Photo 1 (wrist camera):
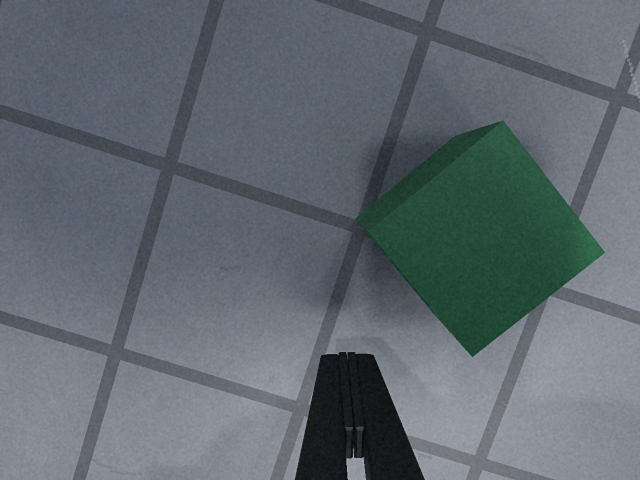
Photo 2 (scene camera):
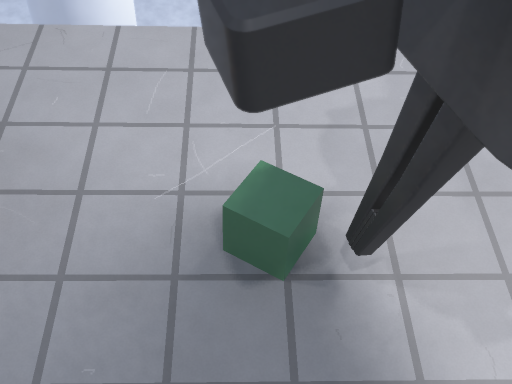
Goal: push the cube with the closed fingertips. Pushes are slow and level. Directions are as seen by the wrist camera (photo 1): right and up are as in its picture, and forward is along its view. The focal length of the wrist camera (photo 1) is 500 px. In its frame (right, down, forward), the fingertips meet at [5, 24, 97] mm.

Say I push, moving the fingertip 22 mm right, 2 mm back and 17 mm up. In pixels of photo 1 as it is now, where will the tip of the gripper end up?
[462, 275]

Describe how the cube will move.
It slides, and turns counterclockwise by about 25° (seen from above).

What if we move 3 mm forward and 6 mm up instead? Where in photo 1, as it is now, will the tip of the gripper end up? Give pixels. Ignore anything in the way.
[345, 329]

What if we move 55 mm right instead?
[631, 365]
